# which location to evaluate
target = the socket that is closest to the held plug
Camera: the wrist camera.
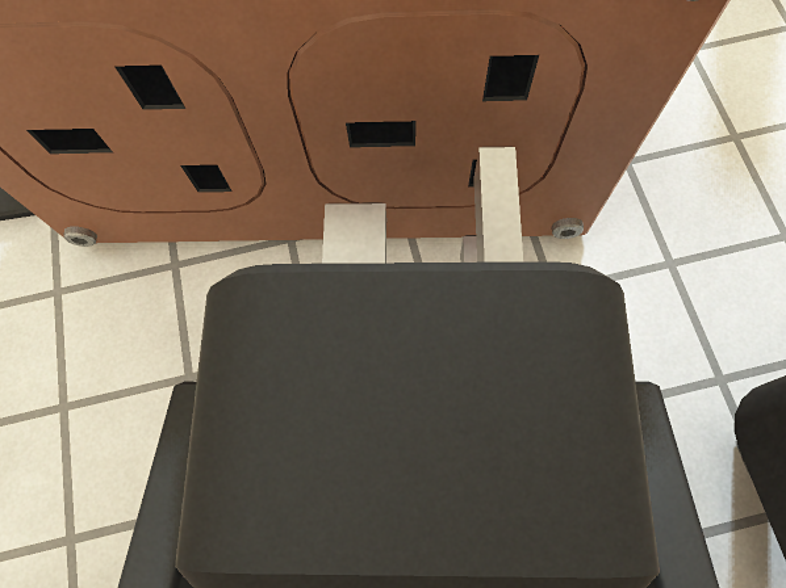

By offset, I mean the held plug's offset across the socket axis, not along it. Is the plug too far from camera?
No

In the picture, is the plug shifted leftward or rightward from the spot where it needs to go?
It's shifted leftward.
